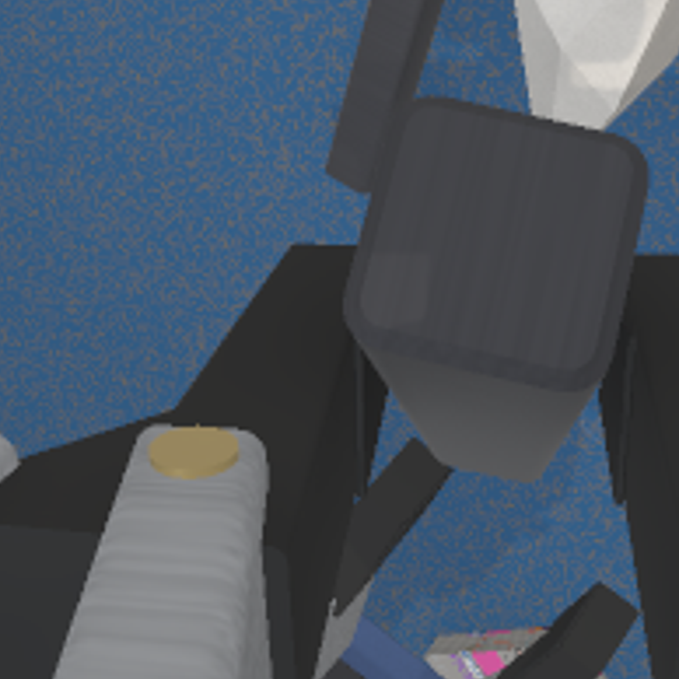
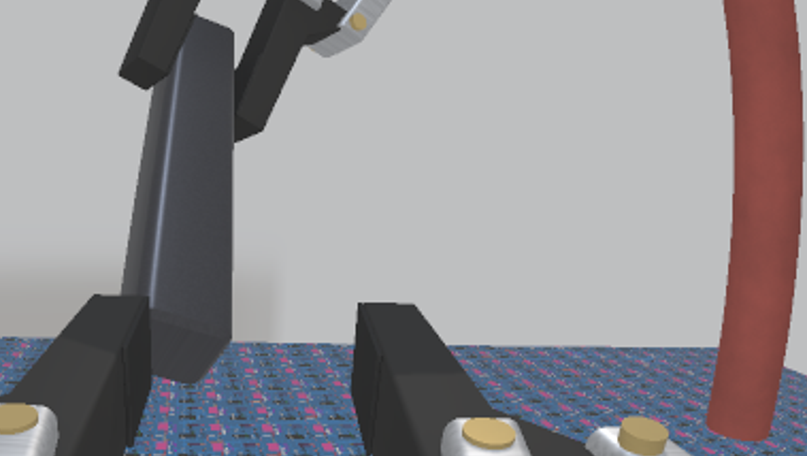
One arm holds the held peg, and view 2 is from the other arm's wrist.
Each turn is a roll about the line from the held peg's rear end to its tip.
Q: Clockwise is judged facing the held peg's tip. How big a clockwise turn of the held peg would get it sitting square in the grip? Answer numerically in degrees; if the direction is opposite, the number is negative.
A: 12

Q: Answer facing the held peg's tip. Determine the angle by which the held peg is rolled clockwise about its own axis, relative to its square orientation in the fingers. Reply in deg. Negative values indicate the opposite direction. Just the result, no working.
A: -12

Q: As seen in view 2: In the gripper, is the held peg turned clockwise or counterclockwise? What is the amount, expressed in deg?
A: 12° counterclockwise
